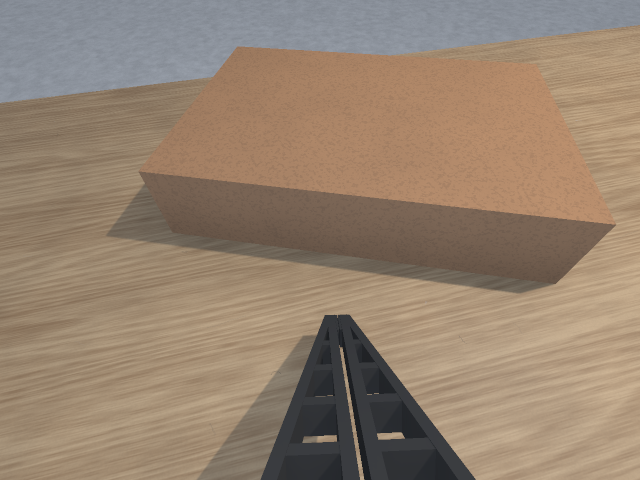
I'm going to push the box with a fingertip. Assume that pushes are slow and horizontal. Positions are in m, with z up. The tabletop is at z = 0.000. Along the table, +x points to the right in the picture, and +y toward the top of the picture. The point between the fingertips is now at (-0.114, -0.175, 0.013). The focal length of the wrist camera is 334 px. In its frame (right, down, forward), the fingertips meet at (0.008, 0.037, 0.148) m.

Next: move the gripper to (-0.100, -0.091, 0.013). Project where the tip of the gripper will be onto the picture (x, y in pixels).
(356, 192)

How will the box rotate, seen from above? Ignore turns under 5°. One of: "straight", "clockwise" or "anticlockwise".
straight

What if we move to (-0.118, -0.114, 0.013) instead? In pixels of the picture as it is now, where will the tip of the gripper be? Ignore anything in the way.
(326, 221)

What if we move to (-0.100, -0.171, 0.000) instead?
(365, 327)

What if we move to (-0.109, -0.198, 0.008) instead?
(349, 382)
